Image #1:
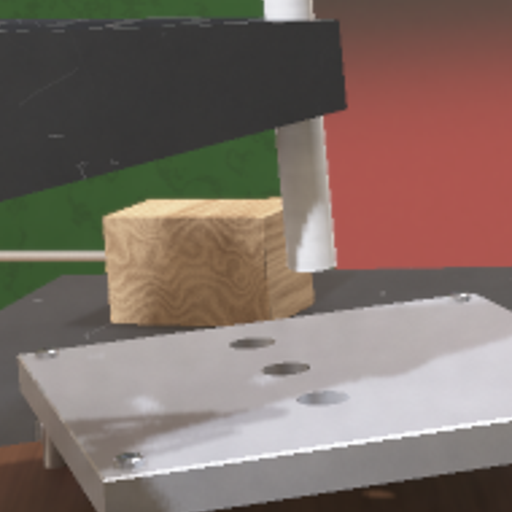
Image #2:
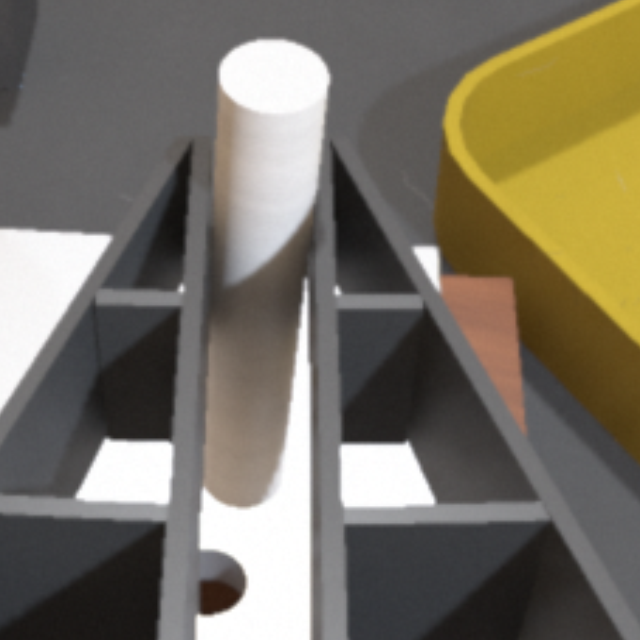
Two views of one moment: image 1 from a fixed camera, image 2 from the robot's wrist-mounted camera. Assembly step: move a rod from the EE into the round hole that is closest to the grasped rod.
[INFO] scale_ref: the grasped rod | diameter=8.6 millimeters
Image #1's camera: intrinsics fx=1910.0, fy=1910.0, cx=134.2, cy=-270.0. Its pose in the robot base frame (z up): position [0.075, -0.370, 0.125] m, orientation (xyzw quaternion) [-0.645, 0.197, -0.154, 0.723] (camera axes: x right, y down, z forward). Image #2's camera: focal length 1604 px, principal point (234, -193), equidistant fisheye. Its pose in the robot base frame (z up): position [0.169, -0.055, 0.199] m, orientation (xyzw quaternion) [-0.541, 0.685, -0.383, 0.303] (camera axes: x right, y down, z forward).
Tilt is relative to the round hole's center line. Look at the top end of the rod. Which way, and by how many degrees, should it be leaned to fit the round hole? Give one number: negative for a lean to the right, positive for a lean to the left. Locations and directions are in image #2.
+2°
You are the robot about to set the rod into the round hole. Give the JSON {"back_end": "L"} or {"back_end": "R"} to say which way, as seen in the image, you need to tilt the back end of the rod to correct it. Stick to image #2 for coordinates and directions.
{"back_end": "L"}
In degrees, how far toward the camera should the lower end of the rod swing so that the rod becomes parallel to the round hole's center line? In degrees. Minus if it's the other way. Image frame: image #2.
1
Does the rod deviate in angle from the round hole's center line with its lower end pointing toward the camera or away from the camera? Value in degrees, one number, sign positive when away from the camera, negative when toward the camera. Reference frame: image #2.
1
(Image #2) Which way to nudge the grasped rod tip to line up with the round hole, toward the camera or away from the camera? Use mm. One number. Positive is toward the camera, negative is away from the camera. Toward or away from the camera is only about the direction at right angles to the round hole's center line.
-1.2
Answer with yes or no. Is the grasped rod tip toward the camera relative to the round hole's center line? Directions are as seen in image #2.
yes
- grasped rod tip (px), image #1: (311, 265)
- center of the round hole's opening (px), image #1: (323, 398)
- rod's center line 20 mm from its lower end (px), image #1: (301, 152)
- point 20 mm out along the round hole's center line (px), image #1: (312, 284)
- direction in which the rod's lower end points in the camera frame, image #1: [0.09, 0.99, -0.05]
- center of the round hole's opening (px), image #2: (206, 582)
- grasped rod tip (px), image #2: (241, 475)
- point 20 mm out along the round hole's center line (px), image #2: (204, 487)
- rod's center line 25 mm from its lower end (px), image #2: (254, 325)
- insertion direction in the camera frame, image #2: [0.00, 0.85, 0.52]
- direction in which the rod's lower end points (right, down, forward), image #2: [-0.04, 0.84, 0.53]
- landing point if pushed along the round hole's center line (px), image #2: (241, 590)
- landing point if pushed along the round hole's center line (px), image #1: (324, 404)
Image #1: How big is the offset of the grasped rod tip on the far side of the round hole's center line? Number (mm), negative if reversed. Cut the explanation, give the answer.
-4.1
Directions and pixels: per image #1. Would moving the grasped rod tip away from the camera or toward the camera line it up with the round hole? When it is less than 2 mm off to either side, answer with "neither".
away
